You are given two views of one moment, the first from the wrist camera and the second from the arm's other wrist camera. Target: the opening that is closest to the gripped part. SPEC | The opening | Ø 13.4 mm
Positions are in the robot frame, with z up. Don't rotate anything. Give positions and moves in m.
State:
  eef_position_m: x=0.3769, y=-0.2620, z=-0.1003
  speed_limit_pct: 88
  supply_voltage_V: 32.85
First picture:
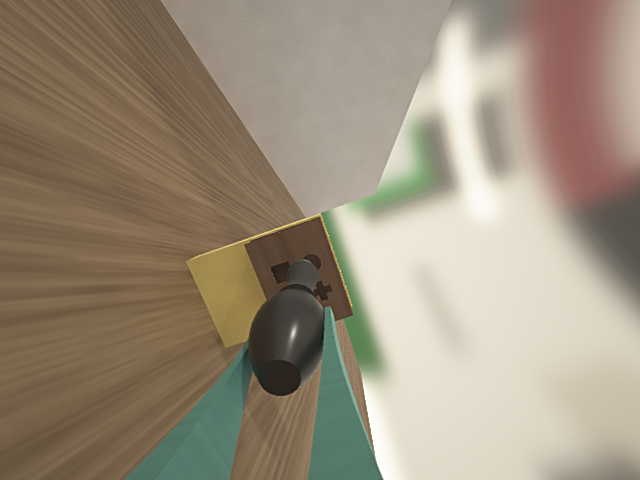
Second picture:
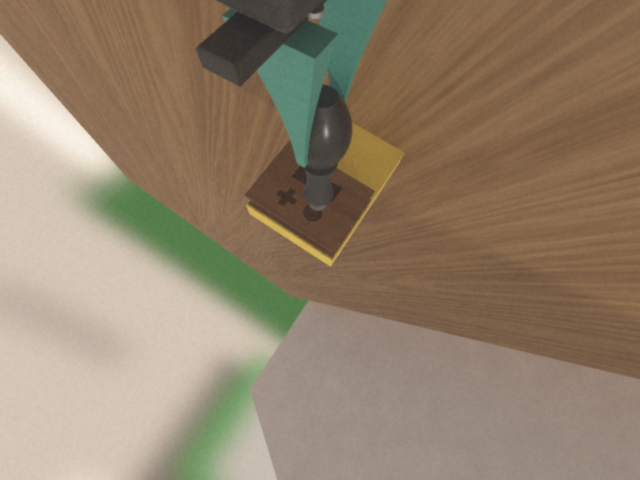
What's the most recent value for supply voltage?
32.85 V
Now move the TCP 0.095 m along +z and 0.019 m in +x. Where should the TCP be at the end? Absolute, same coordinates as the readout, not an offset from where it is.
x=0.3959, y=-0.2620, z=-0.0053
